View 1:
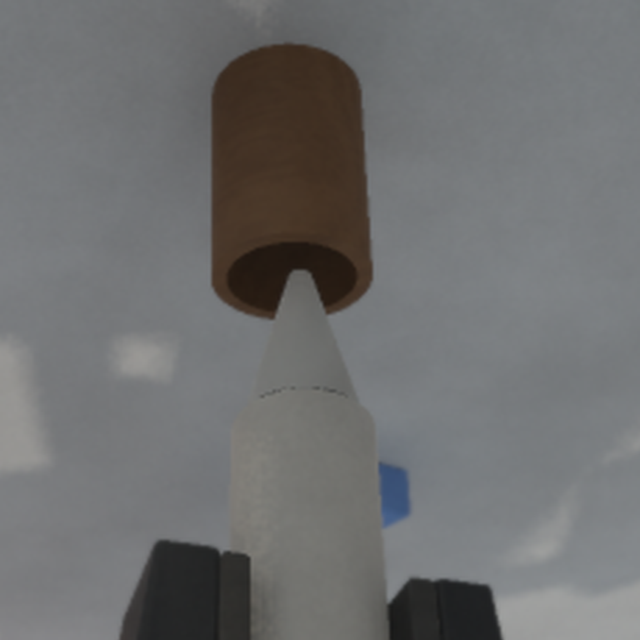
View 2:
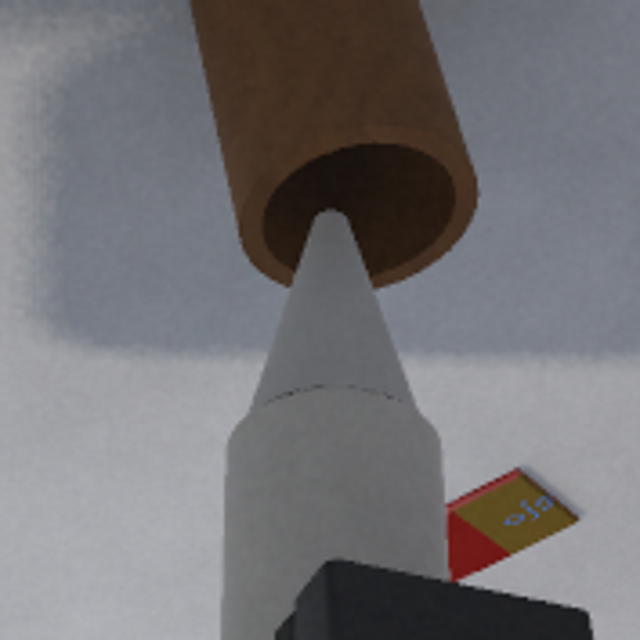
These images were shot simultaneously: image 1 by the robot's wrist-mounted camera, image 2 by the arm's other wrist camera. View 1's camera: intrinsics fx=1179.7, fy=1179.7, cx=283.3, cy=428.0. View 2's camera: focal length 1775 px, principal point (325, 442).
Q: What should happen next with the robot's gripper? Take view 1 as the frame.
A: Tilt the held dropper's tail end 10.1 deg farther from the camera, pivoting on its tip. Move the held dropper 0.9 mm left and 2.3 mm farther from the camera. Then slide it straight in.
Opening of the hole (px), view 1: (291, 279)
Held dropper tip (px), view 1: (300, 277)
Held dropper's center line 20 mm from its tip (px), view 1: (303, 435)
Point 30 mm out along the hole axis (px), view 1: (299, 547)
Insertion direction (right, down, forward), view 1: [-0.02, -0.90, 0.43]
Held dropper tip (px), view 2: (330, 222)
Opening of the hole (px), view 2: (359, 214)
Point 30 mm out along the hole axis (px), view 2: (455, 574)
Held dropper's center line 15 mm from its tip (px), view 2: (333, 394)
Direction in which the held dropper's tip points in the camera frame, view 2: [-0.01, -0.81, 0.58]
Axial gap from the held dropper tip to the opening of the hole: 1.3 mm
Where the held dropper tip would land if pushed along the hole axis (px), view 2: (327, 208)
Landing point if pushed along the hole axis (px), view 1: (299, 266)
